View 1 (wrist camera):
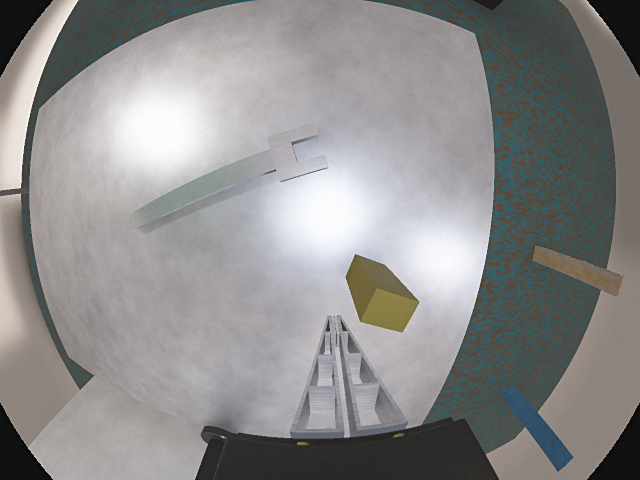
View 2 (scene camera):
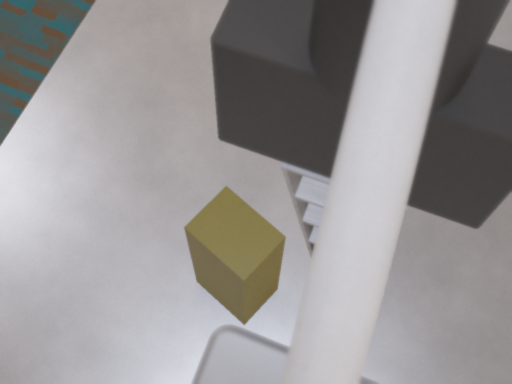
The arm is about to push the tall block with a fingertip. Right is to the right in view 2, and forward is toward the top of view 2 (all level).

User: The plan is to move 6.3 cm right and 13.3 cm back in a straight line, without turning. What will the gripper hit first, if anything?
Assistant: Nothing
